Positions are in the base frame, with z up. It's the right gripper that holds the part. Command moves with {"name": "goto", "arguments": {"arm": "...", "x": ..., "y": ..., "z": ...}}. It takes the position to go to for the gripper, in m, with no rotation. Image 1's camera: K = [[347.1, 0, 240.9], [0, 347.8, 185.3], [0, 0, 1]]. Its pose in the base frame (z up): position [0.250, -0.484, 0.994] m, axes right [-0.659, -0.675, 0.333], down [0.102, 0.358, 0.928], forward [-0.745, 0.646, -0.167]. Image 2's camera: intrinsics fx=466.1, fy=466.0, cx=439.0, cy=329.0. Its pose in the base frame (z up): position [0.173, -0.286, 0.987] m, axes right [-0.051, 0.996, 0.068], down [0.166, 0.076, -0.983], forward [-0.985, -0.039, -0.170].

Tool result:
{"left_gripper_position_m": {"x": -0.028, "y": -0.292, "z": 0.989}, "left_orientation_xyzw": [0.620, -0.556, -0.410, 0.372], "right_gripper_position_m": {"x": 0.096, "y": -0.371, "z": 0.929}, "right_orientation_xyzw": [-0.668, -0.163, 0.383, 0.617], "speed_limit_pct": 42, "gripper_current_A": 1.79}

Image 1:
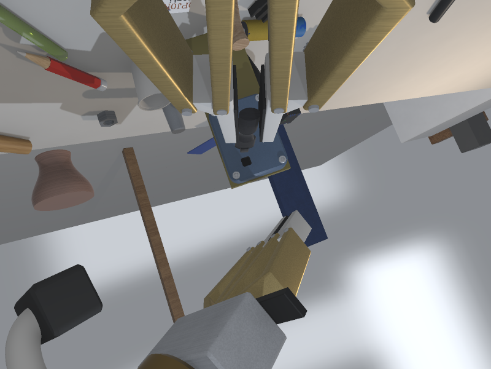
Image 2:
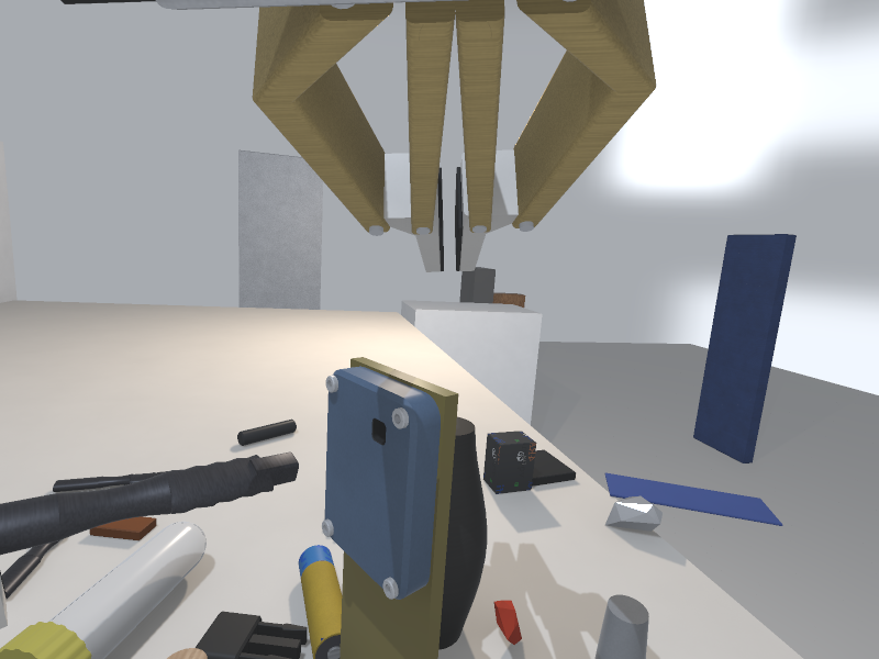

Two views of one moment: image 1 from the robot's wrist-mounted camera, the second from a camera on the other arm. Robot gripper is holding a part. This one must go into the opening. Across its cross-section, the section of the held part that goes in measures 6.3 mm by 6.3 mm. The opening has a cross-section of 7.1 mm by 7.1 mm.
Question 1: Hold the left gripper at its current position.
{"name": "goto", "arguments": {"arm": "left", "x": -0.028, "y": -0.292, "z": 0.989}}
